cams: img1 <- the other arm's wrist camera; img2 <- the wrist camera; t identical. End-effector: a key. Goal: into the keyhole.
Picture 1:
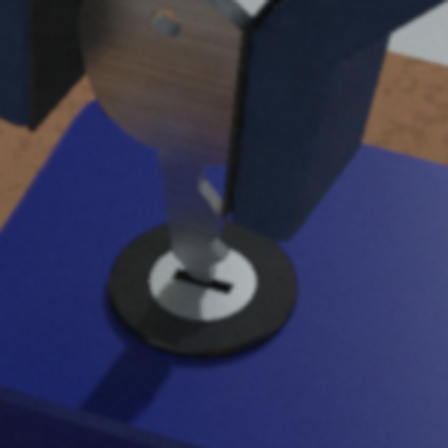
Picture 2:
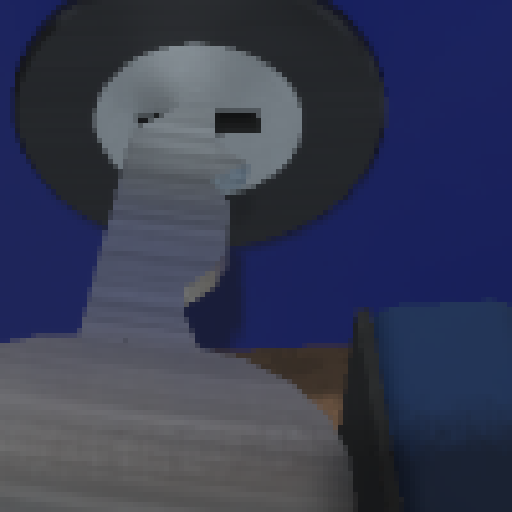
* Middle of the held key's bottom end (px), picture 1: [205, 275]
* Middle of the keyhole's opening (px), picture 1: [202, 281]
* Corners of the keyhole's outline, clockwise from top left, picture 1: [177, 267], [234, 284], [228, 295], [171, 278]
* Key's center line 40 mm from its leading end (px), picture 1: [172, 23]
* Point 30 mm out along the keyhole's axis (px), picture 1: [203, 103]
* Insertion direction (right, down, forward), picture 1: [0.00, 0.60, 0.80]
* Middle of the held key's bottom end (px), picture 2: [197, 117]
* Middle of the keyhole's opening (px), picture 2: [198, 123]
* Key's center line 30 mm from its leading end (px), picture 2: [118, 481]
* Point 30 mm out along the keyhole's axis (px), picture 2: [179, 486]
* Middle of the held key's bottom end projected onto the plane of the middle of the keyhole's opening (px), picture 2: [197, 114]
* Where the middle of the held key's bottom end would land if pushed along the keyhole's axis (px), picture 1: [205, 277]

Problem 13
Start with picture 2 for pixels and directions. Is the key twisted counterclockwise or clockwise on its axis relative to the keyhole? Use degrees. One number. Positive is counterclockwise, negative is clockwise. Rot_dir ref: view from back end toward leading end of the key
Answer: -7

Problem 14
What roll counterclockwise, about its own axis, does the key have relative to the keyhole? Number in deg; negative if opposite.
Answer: -7
